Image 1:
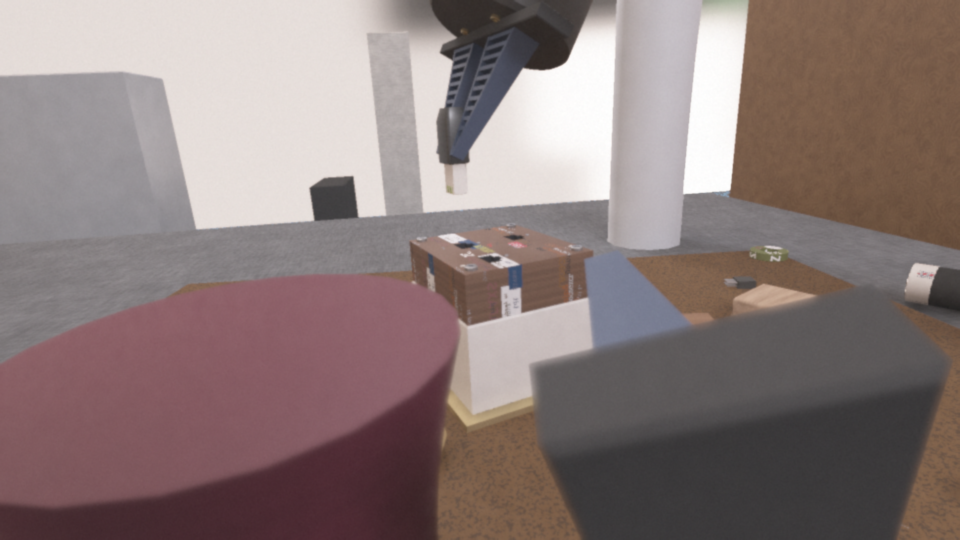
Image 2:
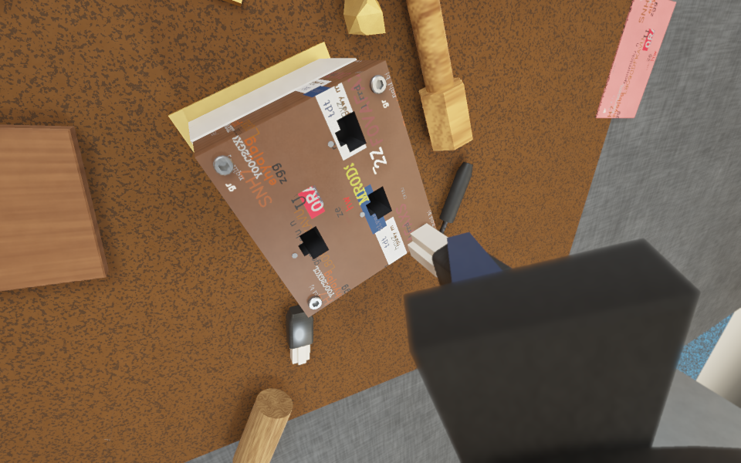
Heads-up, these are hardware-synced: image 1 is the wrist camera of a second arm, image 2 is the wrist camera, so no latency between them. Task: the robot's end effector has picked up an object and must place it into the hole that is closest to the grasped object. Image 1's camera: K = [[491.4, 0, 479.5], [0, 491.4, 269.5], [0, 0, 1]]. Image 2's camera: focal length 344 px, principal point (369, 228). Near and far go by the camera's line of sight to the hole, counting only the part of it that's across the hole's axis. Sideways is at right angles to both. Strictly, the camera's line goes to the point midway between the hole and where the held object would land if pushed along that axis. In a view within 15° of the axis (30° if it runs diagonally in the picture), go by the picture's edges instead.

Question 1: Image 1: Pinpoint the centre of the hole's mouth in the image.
(463, 245)

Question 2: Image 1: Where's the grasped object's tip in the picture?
(456, 193)

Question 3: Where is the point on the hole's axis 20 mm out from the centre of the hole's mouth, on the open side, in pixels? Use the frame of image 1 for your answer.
(461, 207)

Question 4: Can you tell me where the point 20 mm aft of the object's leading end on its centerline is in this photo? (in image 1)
(453, 152)

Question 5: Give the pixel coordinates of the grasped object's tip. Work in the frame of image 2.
(422, 241)

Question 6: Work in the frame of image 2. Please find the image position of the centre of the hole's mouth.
(380, 203)

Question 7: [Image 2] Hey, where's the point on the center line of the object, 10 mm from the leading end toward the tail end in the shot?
(440, 255)

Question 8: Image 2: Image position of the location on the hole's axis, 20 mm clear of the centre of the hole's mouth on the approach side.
(407, 222)

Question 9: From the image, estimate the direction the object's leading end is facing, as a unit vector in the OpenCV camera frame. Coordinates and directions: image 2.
[-0.44, -0.40, 0.81]

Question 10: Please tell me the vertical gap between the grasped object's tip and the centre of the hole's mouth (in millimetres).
26

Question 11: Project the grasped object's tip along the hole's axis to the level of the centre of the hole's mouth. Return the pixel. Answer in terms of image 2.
(384, 213)

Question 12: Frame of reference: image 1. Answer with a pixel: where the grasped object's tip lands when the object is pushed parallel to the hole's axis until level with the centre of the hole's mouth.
(459, 243)

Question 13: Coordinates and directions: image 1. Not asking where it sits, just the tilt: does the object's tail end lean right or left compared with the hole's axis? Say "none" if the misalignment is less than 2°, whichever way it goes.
none

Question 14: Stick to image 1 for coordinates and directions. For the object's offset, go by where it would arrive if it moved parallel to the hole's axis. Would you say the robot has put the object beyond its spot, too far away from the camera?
Yes

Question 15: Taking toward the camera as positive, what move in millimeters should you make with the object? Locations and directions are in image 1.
5 mm
